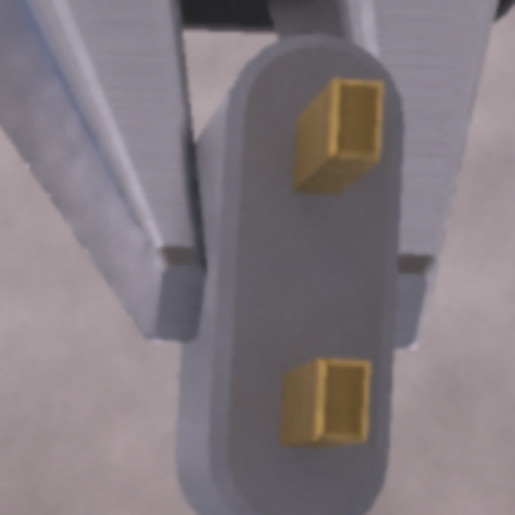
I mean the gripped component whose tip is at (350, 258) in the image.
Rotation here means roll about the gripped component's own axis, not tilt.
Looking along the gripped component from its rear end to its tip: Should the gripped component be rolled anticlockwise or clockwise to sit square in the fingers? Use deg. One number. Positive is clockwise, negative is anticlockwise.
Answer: 1.6
